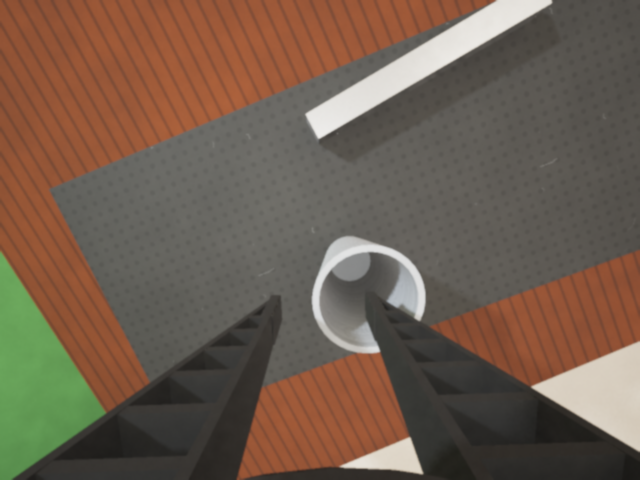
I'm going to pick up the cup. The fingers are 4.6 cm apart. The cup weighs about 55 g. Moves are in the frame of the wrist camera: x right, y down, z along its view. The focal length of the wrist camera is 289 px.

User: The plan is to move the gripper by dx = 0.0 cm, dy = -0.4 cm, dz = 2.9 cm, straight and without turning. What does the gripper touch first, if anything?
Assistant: Nothing

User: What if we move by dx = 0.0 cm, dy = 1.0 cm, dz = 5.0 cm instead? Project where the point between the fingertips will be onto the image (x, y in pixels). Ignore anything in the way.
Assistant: [322, 303]

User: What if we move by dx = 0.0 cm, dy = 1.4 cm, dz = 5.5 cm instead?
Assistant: [322, 307]
